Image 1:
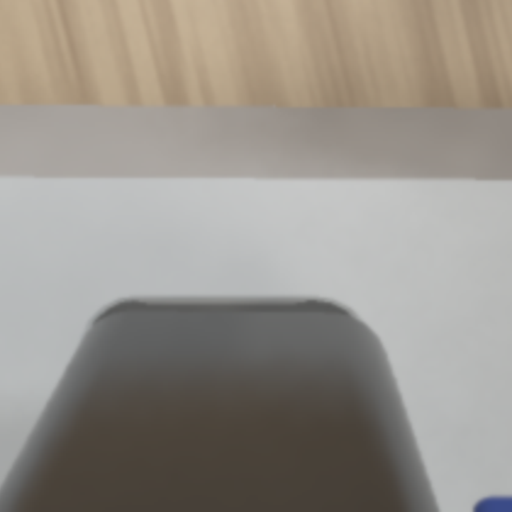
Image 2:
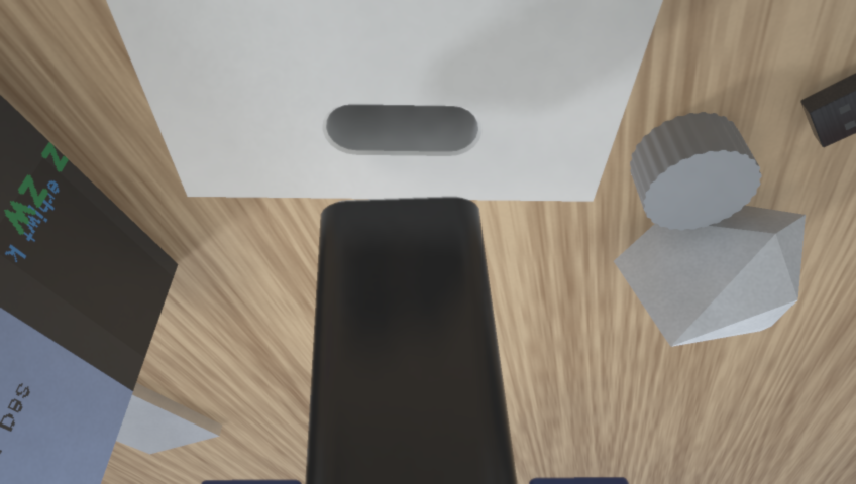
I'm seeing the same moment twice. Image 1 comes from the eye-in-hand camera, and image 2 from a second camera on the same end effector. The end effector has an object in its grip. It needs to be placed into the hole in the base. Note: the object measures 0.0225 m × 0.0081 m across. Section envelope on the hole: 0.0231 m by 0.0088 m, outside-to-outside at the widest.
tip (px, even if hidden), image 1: (231, 366)
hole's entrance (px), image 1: (226, 354)
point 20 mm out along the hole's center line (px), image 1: (232, 465)
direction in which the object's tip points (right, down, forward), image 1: [0.03, 0.05, 1.00]
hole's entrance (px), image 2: (402, 131)
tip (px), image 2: (400, 211)
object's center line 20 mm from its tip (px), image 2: (405, 341)
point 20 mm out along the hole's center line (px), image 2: (399, 229)
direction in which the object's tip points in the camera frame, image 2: [-0.06, -0.83, 0.56]
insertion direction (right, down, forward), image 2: [-0.01, -0.76, 0.65]
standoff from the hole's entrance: 13.0 mm
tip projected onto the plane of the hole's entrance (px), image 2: (402, 151)
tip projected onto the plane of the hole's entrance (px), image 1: (227, 305)

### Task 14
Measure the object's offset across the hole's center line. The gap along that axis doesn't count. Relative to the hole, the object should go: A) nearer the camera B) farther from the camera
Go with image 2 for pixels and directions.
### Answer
A

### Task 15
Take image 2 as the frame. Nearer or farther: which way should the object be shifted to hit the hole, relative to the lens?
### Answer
Nearer

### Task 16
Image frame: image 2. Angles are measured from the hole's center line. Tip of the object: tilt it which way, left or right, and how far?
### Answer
3.3° to the right

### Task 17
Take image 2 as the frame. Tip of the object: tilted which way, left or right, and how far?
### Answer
3.3° to the left

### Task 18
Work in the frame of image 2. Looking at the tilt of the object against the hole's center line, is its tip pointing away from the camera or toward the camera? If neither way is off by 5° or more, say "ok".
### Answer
toward

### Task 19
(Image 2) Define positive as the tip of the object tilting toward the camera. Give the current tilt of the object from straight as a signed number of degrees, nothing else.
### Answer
6.3
